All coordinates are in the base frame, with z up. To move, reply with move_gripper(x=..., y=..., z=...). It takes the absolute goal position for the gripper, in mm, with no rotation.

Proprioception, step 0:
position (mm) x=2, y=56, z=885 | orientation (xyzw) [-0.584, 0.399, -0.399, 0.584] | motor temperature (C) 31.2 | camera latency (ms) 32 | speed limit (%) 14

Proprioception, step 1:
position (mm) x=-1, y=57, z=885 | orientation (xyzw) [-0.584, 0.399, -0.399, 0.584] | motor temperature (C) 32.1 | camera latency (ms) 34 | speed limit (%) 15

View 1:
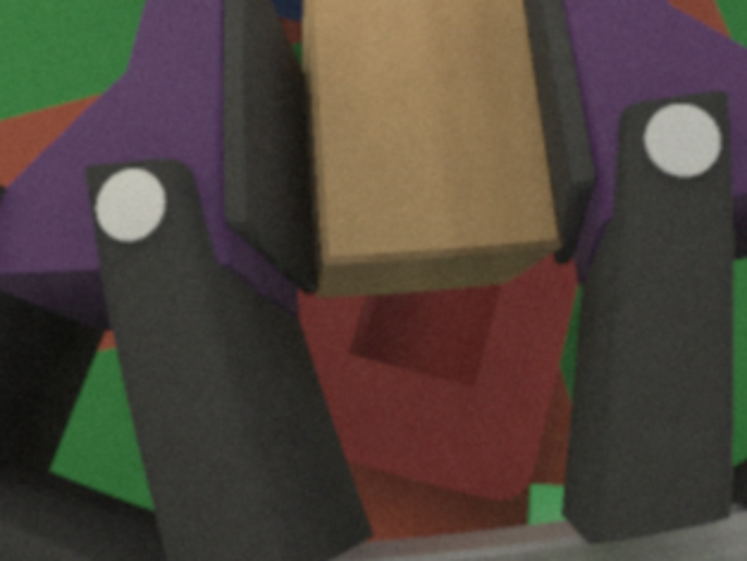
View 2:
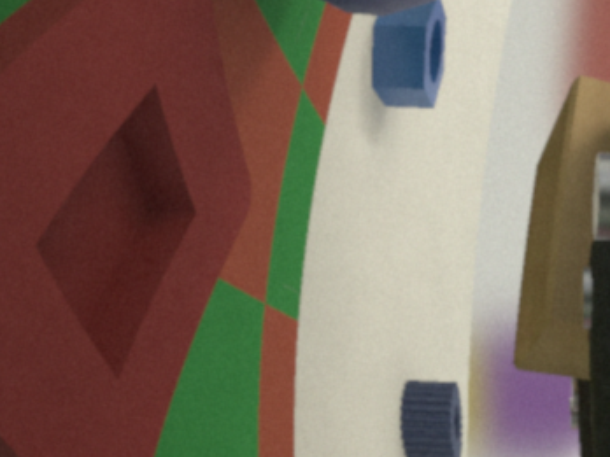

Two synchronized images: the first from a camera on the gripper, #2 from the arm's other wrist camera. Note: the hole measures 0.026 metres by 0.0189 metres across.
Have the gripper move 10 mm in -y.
move_gripper(x=-1, y=47, z=885)
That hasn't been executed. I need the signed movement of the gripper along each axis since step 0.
x=-3, y=1, z=0
